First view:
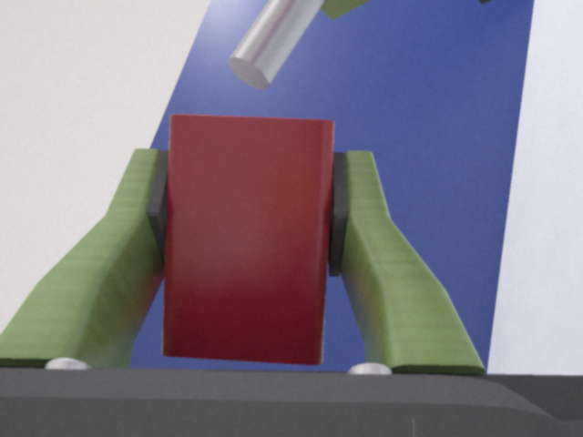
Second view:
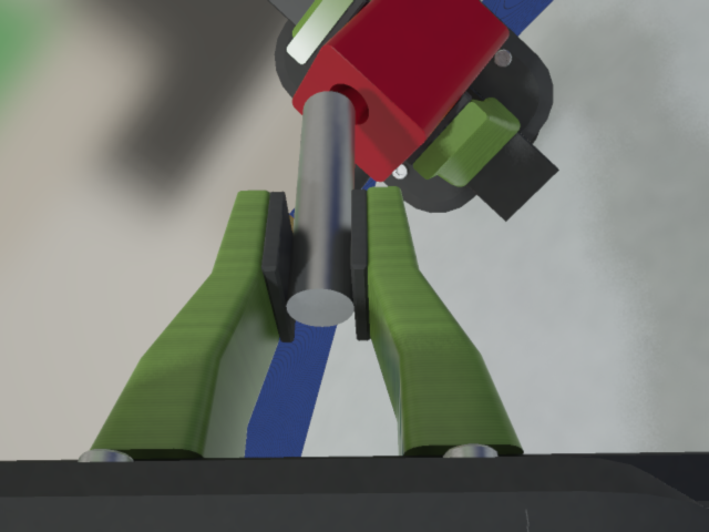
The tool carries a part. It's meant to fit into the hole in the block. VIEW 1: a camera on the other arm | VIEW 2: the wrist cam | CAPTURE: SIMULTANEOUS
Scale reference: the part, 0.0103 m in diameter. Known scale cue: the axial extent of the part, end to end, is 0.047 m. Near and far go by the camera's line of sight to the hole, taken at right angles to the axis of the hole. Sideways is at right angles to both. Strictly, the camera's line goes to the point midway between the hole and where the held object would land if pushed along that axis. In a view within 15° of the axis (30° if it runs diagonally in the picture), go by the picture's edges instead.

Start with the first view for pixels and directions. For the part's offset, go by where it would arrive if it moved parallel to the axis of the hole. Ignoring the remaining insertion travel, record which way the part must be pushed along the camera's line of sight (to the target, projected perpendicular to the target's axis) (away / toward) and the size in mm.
Toward, 9.3 mm
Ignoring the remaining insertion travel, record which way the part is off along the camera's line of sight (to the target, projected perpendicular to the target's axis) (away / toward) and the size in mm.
Away, 9.3 mm
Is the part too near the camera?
No
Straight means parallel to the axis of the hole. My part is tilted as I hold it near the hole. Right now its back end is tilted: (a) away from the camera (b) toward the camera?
a
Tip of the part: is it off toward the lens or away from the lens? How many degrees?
Toward the lens, 15°
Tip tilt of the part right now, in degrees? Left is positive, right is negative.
+29°
